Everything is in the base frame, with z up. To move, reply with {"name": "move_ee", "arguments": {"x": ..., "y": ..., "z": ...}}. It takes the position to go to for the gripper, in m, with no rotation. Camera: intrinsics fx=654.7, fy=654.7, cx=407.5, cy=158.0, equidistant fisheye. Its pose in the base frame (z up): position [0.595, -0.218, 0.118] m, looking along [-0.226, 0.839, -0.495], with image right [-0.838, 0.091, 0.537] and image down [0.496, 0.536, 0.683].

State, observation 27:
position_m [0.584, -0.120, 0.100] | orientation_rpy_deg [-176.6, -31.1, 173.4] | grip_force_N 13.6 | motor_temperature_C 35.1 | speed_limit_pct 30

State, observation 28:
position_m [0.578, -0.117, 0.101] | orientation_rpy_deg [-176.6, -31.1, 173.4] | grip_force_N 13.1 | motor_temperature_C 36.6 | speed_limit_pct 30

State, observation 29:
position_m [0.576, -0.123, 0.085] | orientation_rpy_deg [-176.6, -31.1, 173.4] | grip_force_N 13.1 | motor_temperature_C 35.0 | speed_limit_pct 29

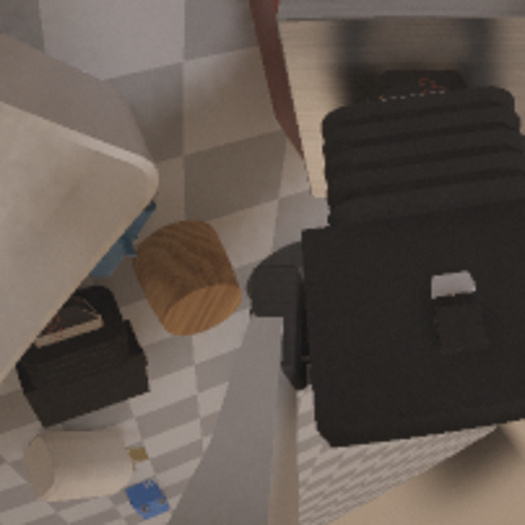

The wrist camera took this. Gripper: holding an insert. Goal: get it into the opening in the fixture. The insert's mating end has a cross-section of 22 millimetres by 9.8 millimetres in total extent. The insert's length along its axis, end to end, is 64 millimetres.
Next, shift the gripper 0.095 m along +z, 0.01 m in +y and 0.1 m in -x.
{"name": "move_ee", "arguments": {"x": 0.476, "y": -0.113, "z": 0.180}}
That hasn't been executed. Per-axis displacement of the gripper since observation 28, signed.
[-0.002, -0.006, -0.016]
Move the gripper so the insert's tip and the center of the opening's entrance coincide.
{"name": "move_ee", "arguments": {"x": 0.573, "y": -0.119, "z": 0.084}}
